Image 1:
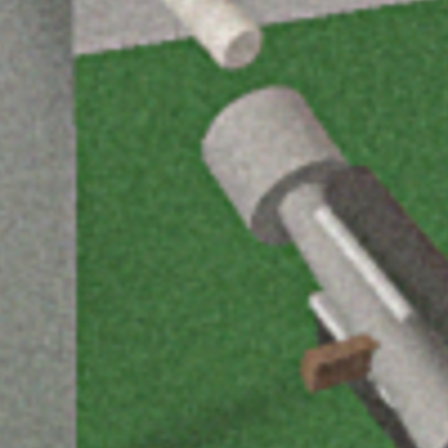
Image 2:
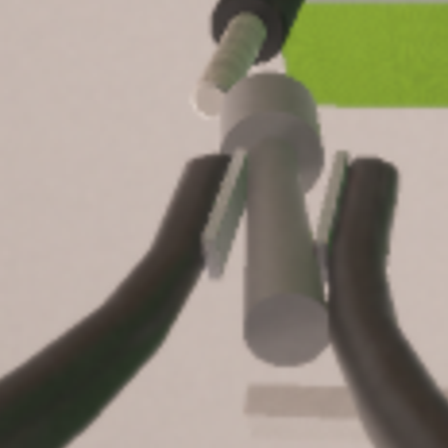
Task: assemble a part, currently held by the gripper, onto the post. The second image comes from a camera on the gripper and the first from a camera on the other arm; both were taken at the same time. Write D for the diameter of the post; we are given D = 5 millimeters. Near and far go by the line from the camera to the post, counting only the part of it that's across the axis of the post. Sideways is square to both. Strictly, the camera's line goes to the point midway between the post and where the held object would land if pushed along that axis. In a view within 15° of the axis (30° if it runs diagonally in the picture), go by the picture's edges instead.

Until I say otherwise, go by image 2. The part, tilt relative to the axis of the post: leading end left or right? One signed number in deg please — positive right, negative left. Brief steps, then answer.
Leading end at [268, 116]
30 mm back along its center line: [280, 252]
If it were straight, that would be at [214, 251]
The difference has a component of 60.5 px right
At about 10.73 px/mm, that's 60.5 / 10.73 = 5.6 mm
Its back end leans asin(5.6 / 30) = 11° that way, so its leading end points left
Answer: -11
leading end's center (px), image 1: [252, 128]
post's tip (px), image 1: [242, 49]
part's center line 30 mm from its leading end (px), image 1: [399, 346]
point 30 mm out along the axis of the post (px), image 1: [401, 213]
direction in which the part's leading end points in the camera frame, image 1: [-0.40, -0.76, 0.52]
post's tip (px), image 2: [211, 101]
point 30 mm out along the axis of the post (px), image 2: [146, 230]
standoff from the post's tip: 3.1 mm
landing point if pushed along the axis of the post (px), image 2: [273, 104]
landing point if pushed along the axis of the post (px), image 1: [237, 112]
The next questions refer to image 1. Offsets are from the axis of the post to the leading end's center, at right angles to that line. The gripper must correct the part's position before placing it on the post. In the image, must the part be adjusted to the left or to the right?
To the right
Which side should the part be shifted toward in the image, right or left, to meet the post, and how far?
Right, 4.6 mm
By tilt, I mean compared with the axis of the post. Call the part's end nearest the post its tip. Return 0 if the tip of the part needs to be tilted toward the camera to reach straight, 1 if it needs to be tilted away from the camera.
1
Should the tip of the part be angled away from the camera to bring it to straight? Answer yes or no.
yes
